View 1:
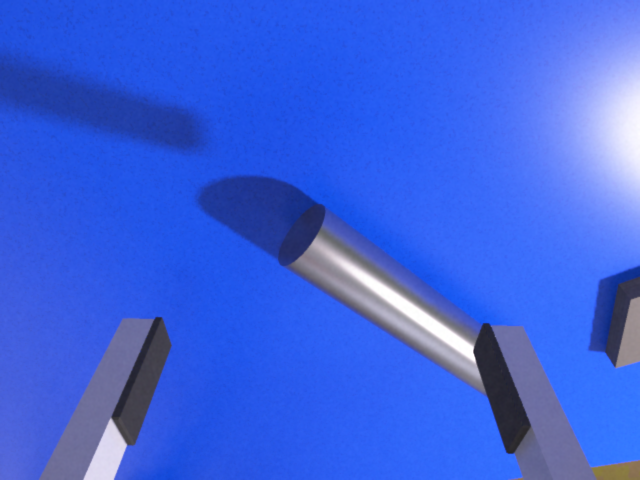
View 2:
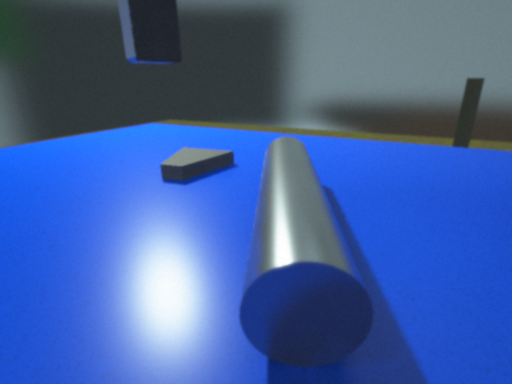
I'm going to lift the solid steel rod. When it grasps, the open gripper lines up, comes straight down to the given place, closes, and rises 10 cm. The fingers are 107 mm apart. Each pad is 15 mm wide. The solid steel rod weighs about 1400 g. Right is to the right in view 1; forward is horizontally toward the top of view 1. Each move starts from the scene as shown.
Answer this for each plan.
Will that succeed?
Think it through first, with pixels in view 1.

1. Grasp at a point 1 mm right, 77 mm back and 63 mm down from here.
Open fingertips: (233, 332) and (416, 335)
Their height above the table: 21 mm
Way in: a finger hits the solid steel rod at (435, 348).
Answer: No

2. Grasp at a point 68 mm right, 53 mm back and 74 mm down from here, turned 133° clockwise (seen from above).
Open fingertips: (373, 336) and (531, 239)
Their height above the table: 11 mm
Way in: clear.
The fingers overlap it by 25 mm from their tips.
Width at the pads: 35 mm
Once gripped, the pads press on it head-on.
Weight: about 1400 g
Center of mass: (419, 317), 1 mm horizontally from the middle of where it's gripped
The pads can hold that.
Answer: Yes

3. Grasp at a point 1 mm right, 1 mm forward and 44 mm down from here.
Open fingertips: (200, 250) and (449, 254)
Their height above the table: 41 mm
Way in: clear.
Between the pads: nothing. They close 5 mm short of it.
Answer: No

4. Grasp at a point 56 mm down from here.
Open fingertips: (206, 234) and (441, 238)
Their height above the table: 28 mm
Way in: clear.
The fingers overlap it by 7 mm from their tips.
They meet a corner or a slope.
That's too steep for friction to hold.
Answer: No

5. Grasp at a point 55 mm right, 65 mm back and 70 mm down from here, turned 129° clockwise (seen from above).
Open fingertips: (355, 354) and (496, 257)
Their height above the table: 14 mm
Way in: clear.
The fingers overlap it by 22 mm from their tips.
Width at the pads: 35 mm
Once gripped, the pads press on it head-on.
Weight: about 1400 g
Center of mass: (419, 317), 0 mm horizontally from the middle of where it's gripped
The pads can hold that.
Answer: Yes
